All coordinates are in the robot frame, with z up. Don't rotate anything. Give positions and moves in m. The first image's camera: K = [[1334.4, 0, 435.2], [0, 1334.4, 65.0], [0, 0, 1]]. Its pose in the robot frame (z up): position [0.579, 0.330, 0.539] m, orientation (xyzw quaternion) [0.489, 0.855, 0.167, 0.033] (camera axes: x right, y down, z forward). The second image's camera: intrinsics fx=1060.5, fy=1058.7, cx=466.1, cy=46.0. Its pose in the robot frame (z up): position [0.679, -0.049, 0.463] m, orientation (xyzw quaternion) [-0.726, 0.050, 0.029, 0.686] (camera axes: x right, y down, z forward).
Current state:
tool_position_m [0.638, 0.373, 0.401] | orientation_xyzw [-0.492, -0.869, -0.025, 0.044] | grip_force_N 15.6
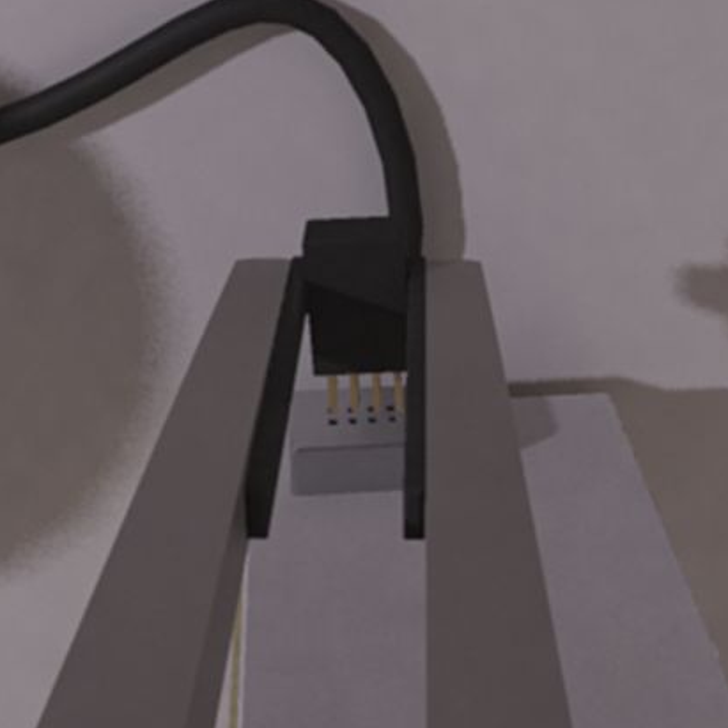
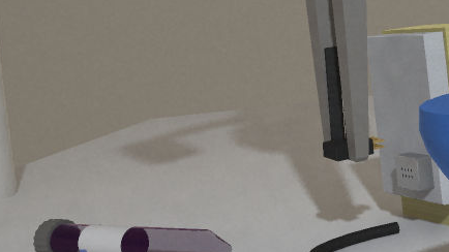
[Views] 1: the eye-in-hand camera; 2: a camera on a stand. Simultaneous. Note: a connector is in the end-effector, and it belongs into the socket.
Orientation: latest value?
[-0.492, -0.869, -0.025, 0.044]
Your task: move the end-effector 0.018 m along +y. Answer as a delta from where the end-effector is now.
[0.000, 0.018, 0.000]
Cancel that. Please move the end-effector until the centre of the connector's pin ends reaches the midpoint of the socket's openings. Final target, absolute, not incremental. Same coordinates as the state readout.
[0.648, 0.379, 0.386]
